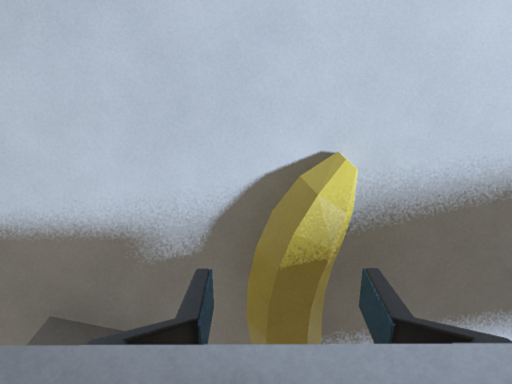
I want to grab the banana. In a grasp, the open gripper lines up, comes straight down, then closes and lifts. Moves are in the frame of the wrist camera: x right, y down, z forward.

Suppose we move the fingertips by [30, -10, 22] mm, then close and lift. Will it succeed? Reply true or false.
false

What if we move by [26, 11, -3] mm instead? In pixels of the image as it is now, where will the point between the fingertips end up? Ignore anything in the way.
[368, 324]

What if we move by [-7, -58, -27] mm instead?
[268, 92]

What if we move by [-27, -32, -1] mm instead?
[206, 192]
